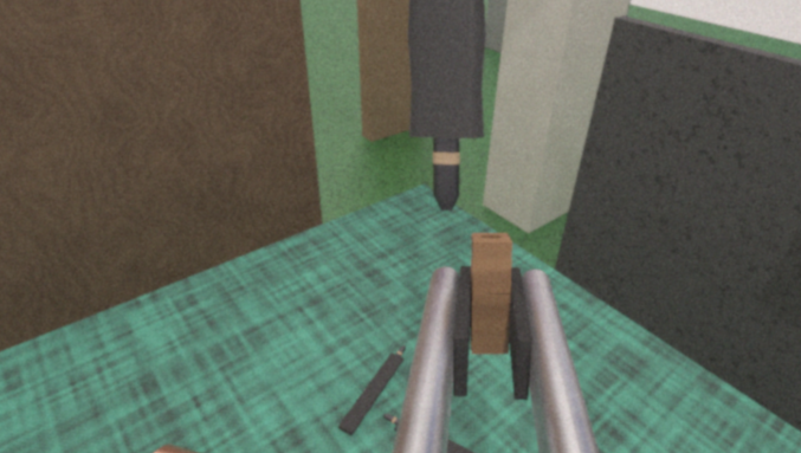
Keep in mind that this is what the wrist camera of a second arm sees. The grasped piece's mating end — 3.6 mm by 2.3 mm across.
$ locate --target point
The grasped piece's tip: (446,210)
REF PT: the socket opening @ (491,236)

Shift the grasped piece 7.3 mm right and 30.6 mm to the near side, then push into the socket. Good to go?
Not yet. That move goes the wrong way. Turn the grasped piece 16 degrees counterclockwise, as seen from its back end. Shift the grasped piece 7.3 mm right and 30.6 mm to the far side. Then slide it straight in.
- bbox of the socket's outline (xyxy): [481, 234, 501, 238]
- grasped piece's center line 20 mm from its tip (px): (446,55)
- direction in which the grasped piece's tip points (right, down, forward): [0.00, 0.98, 0.22]
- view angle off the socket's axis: 75 degrees
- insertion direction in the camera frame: [0.00, 0.98, 0.22]
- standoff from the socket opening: 11.6 mm
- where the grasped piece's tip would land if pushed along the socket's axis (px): (446,291)
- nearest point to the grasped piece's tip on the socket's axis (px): (492,178)
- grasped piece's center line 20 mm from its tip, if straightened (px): (446,55)
